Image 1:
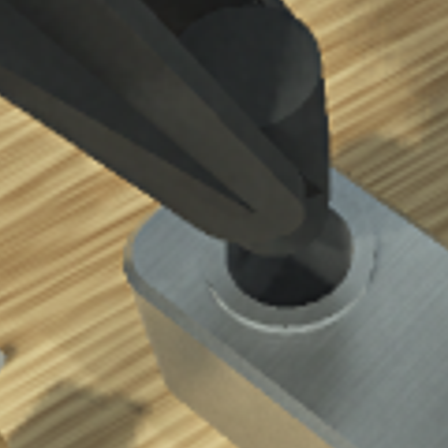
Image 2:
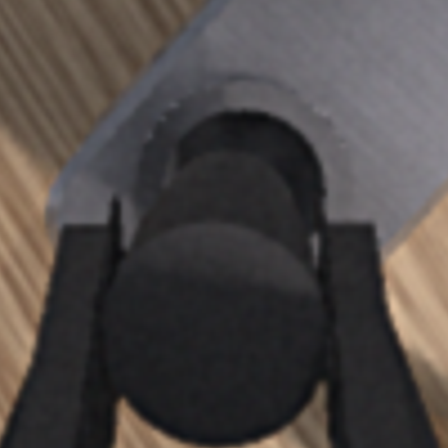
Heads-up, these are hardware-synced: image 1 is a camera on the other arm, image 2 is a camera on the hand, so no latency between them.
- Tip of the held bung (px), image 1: [277, 211]
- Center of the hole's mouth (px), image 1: [289, 250]
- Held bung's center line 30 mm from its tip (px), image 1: [251, 98]
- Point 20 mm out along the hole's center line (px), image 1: [278, 184]
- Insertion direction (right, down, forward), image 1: [0.01, 0.49, 0.87]
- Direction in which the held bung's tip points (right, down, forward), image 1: [0.05, 0.50, 0.87]
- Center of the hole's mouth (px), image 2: [244, 189]
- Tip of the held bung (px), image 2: [228, 216]
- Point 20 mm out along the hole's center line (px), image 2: [241, 232]
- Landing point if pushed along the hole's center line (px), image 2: [230, 198]
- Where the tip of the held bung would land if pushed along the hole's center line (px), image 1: [282, 241]

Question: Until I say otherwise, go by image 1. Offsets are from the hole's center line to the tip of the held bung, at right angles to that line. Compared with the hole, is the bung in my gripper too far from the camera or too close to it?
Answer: It's too far from the camera.

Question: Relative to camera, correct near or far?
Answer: Near

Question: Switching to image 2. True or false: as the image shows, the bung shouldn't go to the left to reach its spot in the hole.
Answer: True

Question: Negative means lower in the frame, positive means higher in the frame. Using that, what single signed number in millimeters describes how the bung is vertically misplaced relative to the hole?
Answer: -1.2 mm
